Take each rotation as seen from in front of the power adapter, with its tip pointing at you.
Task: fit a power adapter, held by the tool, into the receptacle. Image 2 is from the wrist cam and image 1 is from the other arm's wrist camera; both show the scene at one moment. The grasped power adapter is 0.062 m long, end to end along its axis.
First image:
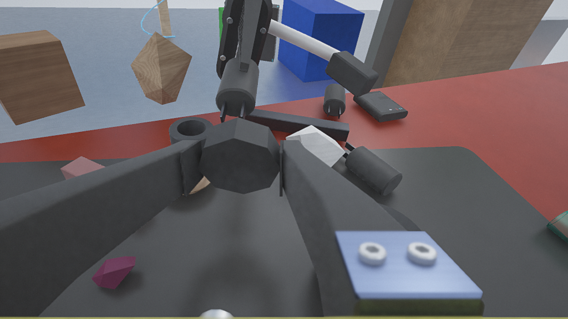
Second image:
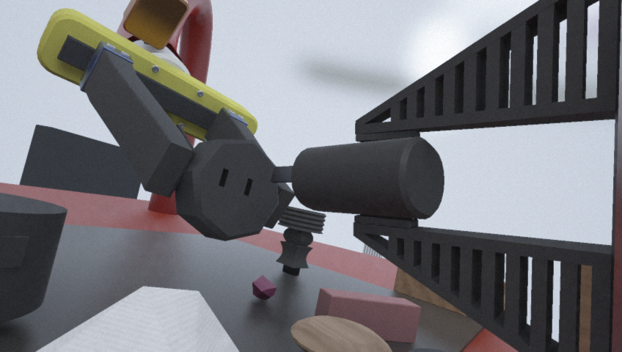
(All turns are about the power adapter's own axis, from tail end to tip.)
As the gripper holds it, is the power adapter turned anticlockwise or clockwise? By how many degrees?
19° anticlockwise

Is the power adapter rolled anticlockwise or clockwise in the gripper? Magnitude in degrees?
19° anticlockwise
